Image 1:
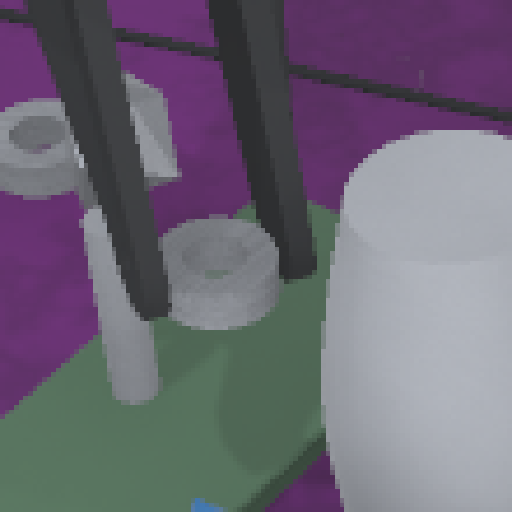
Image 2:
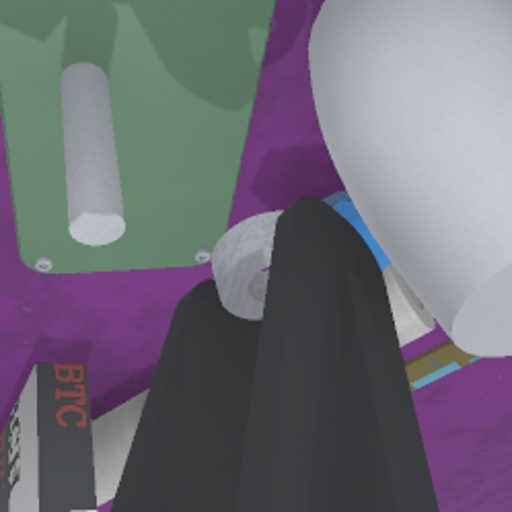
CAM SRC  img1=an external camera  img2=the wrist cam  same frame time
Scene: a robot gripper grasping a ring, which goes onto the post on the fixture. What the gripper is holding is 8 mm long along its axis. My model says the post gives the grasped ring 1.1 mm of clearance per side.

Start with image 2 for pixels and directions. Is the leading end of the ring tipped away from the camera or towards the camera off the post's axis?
Away

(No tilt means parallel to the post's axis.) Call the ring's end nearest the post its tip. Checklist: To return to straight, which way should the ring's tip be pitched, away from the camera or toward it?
The tip should be pitched 2.4° toward the camera.

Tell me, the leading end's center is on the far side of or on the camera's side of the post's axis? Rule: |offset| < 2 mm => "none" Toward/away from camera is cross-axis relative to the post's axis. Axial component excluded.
Far side

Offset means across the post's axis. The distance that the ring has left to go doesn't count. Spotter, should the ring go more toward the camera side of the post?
Yes

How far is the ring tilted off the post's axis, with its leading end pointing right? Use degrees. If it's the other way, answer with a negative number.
-1.7
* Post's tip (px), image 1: (107, 220)
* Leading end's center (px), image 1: (218, 291)
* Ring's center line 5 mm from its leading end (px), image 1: (216, 267)
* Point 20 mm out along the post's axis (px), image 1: (90, 125)
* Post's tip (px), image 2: (97, 228)
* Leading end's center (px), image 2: (268, 251)
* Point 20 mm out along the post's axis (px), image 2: (107, 333)
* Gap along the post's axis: 1.7 mm
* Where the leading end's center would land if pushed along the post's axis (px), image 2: (266, 243)
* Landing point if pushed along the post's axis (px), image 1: (219, 299)
